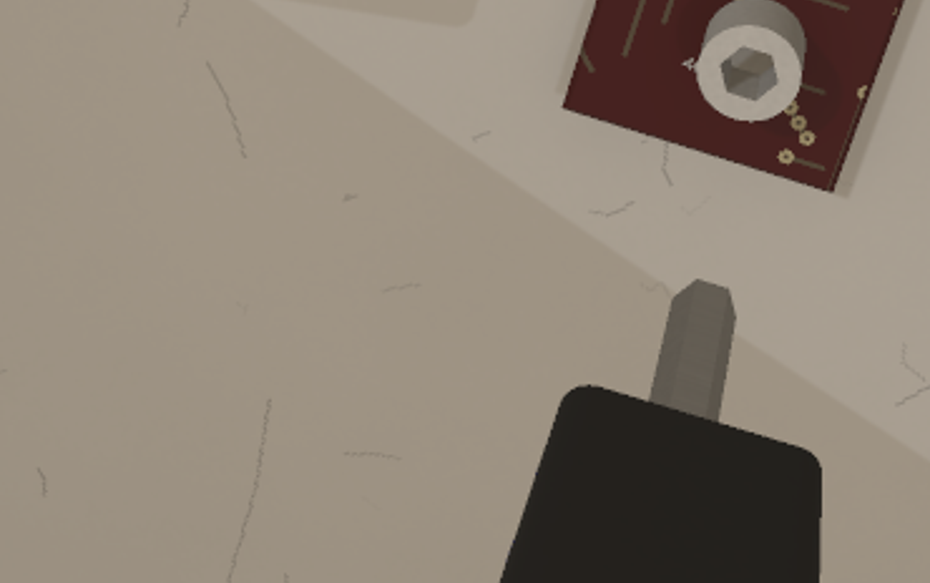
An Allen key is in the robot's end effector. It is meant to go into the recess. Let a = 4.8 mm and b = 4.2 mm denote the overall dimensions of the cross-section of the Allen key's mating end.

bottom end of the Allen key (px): (704, 305)
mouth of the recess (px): (749, 73)
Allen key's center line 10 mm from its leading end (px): (689, 383)
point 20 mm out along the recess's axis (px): (728, 175)
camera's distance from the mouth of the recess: 18.8 cm
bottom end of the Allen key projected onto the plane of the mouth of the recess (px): (750, 74)
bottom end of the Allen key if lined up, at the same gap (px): (702, 305)
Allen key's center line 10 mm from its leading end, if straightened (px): (689, 383)
